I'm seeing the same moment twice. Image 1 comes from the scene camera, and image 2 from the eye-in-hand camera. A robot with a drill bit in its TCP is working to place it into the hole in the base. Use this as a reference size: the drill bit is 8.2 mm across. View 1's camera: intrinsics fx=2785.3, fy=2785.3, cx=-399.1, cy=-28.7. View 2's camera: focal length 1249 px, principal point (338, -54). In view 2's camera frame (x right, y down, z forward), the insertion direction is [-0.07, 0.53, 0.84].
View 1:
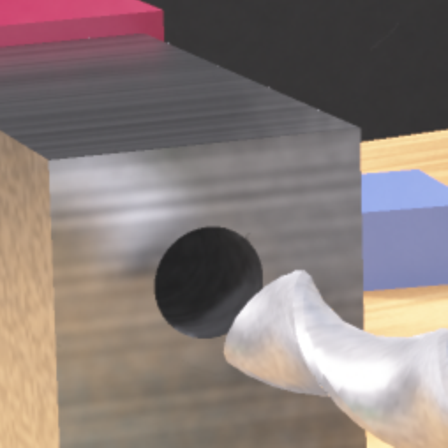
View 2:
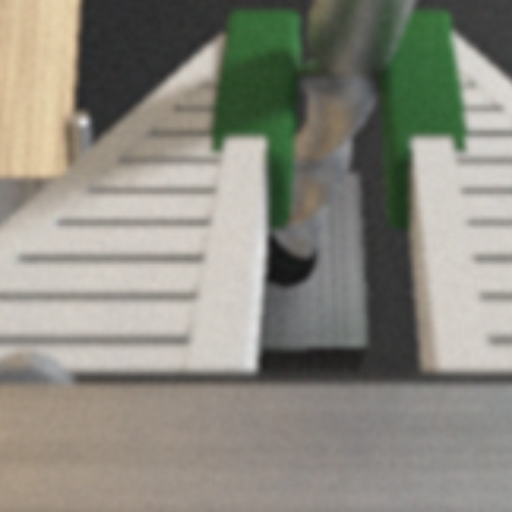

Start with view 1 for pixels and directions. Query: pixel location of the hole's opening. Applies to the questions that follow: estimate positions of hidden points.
(208, 282)

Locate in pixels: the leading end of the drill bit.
(266, 318)

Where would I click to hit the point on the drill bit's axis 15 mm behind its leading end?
(366, 363)

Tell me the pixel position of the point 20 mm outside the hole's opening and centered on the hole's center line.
(327, 358)

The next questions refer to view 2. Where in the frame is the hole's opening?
(286, 256)

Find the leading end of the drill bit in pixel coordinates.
(289, 231)

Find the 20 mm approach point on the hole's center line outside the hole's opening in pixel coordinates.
(291, 203)

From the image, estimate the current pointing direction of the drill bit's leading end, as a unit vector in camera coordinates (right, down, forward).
[-0.14, 0.52, 0.85]

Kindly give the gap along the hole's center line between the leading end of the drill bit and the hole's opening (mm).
10.2

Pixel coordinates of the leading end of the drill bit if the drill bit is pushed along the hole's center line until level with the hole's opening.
(286, 257)

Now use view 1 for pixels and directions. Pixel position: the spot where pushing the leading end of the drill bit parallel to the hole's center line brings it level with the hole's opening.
(209, 282)

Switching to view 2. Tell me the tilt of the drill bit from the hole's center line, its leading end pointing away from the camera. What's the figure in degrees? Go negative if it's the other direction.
+1

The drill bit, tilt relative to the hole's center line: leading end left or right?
Left
